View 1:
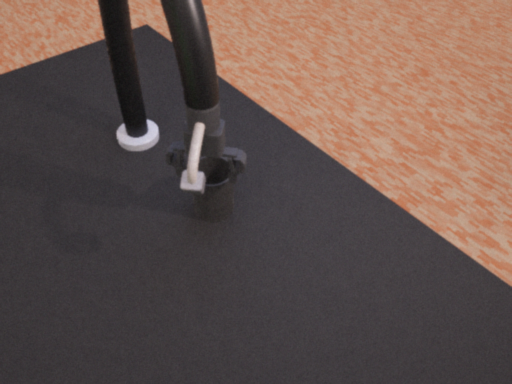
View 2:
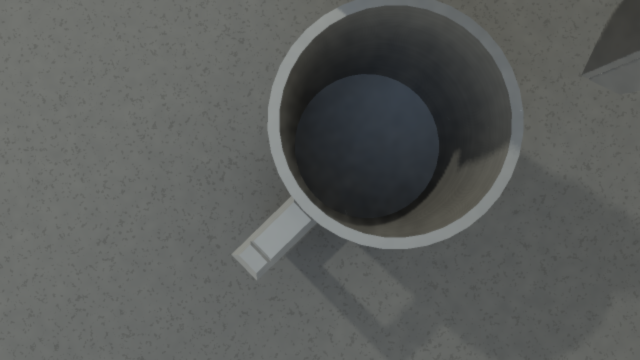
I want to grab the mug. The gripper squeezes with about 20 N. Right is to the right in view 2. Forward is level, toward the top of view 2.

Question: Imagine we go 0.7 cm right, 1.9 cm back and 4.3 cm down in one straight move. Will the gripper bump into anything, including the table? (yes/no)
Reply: yes
